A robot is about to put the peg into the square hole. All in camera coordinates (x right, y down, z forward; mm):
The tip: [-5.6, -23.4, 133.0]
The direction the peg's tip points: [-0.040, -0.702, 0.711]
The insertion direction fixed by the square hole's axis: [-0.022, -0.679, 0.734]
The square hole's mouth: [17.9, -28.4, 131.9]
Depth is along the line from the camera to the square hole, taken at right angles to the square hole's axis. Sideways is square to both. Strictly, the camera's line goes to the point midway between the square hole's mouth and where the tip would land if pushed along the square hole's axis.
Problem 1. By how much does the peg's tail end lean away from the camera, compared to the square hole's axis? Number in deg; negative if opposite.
2

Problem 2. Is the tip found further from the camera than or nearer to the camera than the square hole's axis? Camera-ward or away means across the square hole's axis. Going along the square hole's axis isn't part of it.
further

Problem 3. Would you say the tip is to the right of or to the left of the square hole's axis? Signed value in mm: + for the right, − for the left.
-24

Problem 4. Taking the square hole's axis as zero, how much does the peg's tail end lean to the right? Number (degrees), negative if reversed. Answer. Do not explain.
1
